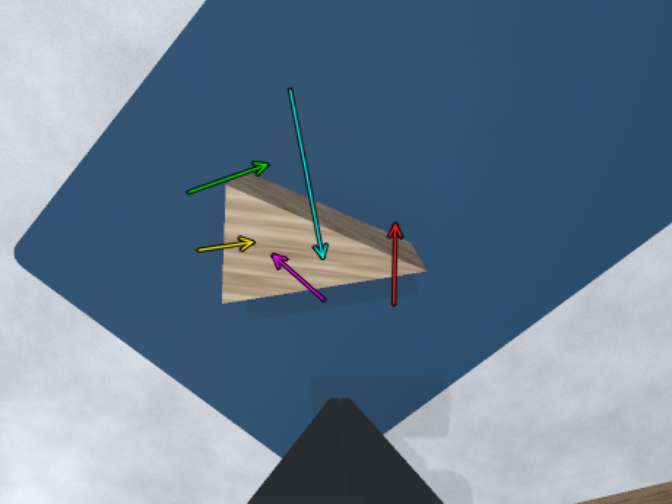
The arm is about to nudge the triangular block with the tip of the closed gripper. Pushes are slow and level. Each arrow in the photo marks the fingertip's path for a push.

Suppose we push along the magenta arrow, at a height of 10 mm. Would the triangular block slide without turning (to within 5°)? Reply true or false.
false
